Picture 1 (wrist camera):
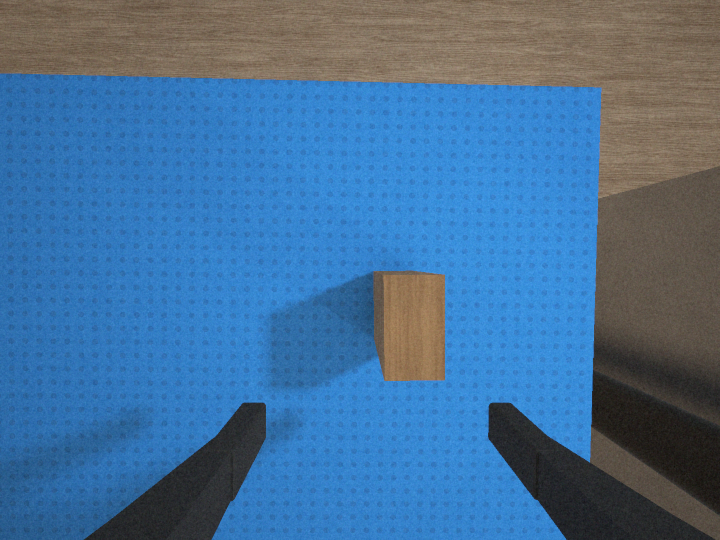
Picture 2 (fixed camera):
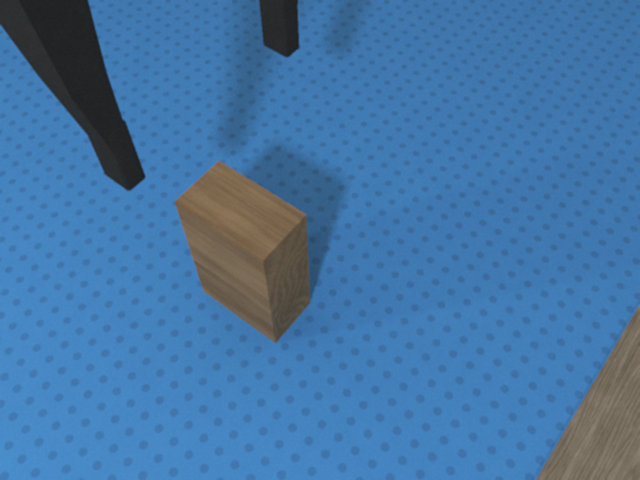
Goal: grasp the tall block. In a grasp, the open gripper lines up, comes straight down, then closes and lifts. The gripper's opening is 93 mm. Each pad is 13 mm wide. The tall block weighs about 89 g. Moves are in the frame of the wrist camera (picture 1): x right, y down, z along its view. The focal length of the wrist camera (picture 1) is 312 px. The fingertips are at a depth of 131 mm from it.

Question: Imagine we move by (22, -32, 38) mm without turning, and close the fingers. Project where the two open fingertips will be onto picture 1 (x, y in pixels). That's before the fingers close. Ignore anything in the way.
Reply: (328, 327) and (499, 328)

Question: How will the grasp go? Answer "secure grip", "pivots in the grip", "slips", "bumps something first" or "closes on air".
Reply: secure grip

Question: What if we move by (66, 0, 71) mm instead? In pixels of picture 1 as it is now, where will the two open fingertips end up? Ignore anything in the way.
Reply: (401, 368) and (544, 368)

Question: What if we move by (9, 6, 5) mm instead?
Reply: (290, 428) and (503, 428)
